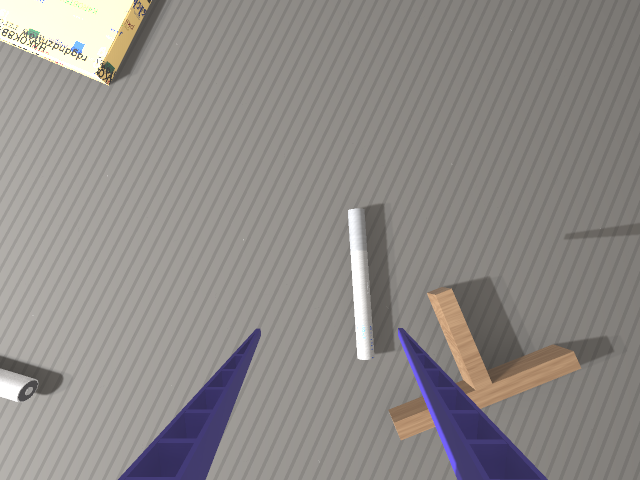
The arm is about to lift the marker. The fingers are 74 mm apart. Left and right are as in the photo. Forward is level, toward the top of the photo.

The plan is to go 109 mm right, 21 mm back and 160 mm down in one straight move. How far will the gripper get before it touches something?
About 142 mm
